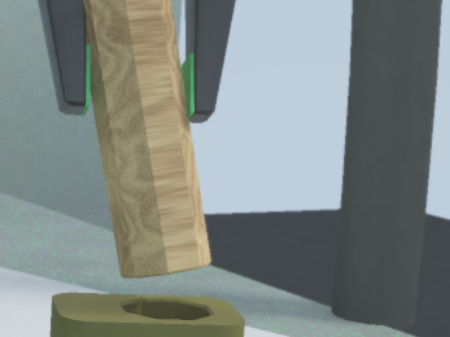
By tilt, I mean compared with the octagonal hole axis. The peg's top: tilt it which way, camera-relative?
Toward the camera.
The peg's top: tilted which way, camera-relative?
Away from the camera.
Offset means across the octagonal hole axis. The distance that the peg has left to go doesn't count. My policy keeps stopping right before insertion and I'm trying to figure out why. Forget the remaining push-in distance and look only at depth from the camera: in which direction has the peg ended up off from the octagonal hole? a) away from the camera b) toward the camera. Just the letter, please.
a
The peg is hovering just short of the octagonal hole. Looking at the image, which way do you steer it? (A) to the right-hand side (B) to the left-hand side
A
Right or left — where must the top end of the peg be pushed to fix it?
It must be pushed to the right.
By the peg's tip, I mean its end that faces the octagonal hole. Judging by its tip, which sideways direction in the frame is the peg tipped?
Right
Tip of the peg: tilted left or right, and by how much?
Right by 13°
